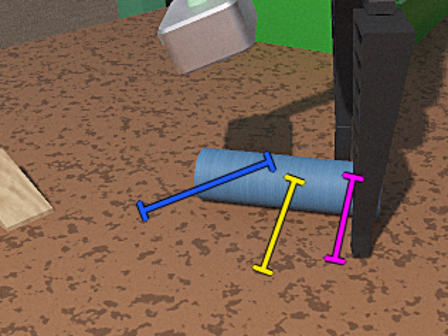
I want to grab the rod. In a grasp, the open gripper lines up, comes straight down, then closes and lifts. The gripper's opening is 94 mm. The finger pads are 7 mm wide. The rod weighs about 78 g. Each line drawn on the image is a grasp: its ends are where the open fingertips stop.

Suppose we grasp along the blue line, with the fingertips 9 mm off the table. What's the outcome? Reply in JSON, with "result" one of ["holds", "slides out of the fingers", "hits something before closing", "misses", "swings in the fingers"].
{"result": "slides out of the fingers"}
